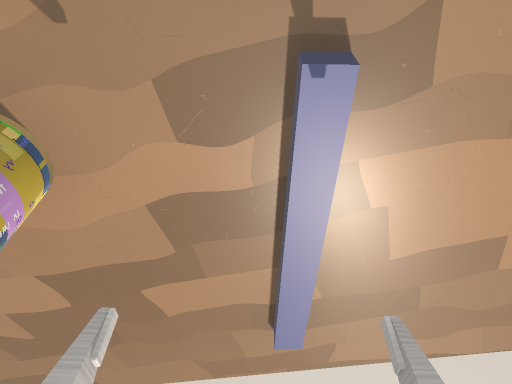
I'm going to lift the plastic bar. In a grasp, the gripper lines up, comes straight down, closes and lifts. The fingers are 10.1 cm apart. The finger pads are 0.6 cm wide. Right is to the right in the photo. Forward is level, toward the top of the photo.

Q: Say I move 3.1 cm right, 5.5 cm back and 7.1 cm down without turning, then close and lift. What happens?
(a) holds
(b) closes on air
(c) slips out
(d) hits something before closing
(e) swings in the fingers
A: b
